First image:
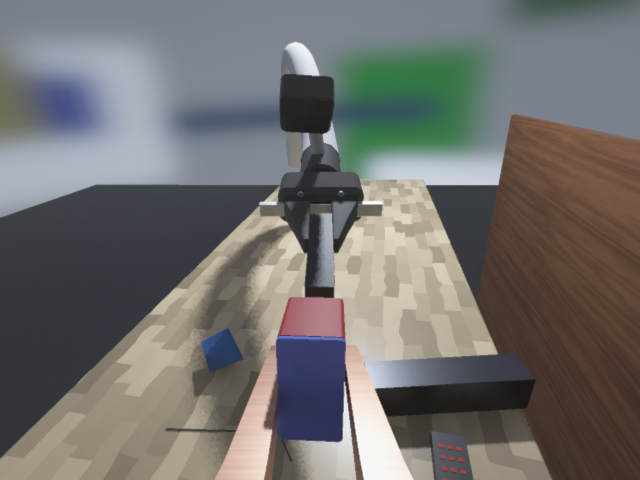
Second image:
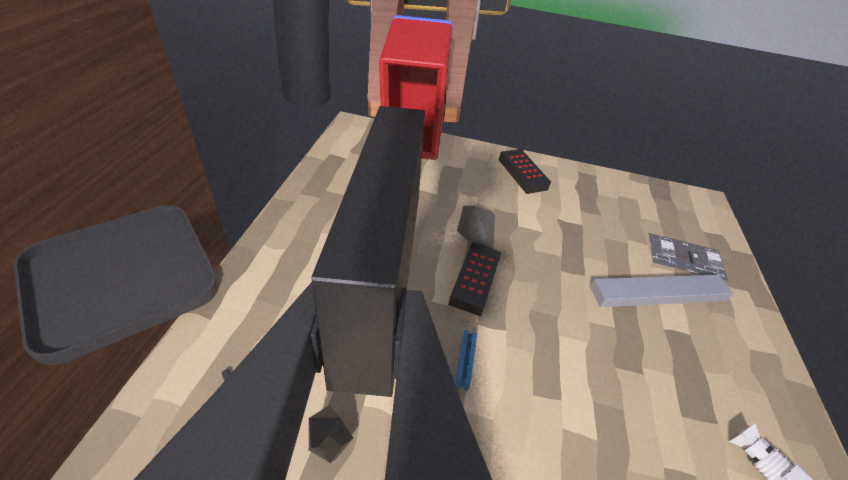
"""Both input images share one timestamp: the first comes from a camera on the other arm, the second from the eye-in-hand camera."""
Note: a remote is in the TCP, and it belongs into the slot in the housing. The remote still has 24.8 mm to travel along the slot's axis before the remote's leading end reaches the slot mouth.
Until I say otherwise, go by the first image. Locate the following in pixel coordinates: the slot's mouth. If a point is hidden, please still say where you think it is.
[315, 341]

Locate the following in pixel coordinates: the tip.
[319, 313]

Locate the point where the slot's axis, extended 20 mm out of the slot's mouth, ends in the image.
[317, 319]

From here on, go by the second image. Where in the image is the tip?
[400, 156]

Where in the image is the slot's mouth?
[411, 114]

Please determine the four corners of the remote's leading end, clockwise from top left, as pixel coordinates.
[380, 106], [424, 110], [417, 198], [380, 195]

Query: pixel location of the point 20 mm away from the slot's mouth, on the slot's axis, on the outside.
[404, 148]

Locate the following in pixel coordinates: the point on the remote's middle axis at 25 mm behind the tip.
[392, 193]

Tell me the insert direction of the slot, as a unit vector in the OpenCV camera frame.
[0.11, -0.79, 0.61]

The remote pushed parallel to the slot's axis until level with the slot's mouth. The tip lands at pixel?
[409, 113]

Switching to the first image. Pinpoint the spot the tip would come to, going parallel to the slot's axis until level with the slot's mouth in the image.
[317, 340]

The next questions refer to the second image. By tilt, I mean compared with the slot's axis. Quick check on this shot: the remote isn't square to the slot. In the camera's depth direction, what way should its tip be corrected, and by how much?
Toward the camera, 15°

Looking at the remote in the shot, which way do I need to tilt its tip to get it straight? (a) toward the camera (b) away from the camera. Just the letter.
a

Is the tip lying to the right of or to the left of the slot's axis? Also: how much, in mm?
0.7 mm left

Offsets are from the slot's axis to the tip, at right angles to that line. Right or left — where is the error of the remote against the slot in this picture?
Left

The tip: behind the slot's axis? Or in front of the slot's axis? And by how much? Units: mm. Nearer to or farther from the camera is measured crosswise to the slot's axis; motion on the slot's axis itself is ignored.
0.5 mm in front

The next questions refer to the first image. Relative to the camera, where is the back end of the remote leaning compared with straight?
Toward the camera

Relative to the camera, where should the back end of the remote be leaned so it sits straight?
Away from the camera
